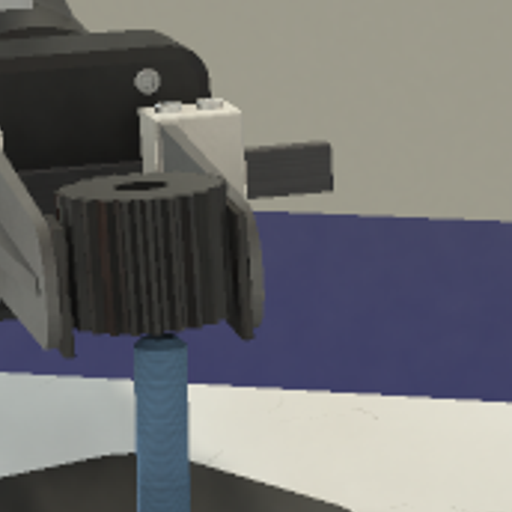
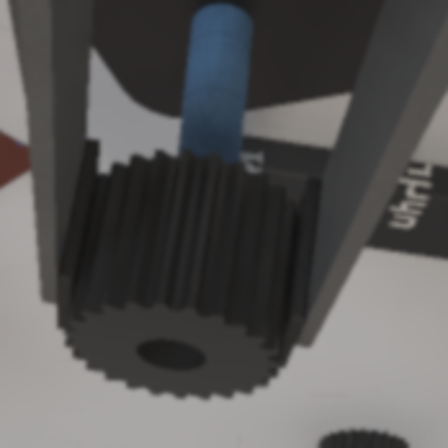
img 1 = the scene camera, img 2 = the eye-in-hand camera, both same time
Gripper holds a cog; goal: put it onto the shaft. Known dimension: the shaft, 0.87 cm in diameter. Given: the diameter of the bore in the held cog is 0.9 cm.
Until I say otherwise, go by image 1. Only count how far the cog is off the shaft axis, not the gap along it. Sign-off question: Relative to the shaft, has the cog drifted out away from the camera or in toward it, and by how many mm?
Out away from the camera, 1.9 mm
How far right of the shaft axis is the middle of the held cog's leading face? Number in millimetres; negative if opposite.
-1.5
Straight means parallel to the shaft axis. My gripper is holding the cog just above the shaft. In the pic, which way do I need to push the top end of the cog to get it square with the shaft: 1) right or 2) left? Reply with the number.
1
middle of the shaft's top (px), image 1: (160, 336)
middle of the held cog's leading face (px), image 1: (150, 317)
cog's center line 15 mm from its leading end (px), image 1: (143, 226)
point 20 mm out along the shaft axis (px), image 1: (157, 214)
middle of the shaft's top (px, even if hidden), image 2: (204, 200)
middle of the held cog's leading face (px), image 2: (195, 209)
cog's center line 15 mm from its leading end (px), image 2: (178, 309)
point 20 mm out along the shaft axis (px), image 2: (190, 333)
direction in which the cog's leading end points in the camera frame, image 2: [0.15, -0.91, 0.39]
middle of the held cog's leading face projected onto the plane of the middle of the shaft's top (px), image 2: (197, 191)
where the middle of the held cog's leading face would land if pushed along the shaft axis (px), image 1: (150, 334)
